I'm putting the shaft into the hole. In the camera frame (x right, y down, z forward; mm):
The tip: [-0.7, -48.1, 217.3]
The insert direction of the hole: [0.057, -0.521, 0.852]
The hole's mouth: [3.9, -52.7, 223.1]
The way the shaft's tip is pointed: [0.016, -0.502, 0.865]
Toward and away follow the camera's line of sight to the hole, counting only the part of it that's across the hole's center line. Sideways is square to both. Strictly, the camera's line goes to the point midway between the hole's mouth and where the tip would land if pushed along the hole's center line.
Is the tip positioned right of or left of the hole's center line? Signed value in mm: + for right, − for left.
-3.9
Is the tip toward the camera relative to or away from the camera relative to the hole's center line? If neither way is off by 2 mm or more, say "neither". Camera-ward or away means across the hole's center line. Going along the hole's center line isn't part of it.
neither
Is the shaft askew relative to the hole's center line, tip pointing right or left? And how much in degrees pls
2 degrees left
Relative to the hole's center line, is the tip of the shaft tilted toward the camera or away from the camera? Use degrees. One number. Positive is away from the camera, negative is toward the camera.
2
